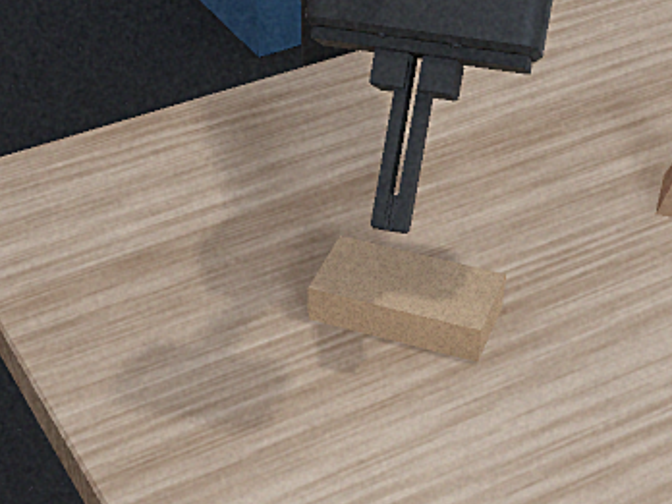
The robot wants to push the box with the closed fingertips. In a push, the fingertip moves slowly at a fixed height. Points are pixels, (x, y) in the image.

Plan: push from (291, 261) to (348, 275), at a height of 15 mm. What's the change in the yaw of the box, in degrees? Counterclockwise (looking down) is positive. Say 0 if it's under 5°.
0
